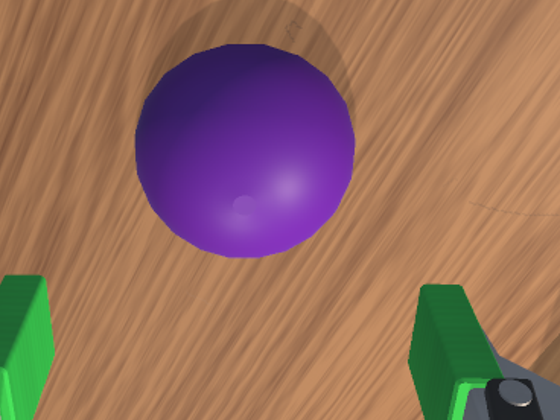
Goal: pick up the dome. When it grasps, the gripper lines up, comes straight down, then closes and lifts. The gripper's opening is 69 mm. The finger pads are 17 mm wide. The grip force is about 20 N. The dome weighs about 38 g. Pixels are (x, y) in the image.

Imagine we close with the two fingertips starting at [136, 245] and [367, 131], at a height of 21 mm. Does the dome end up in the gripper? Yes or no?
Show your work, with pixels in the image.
Way in: clear.
The fingers overlap it by 11 mm from their tips.
They meet a corner or a slope.
That's too steep for friction to hold.
Answer: No
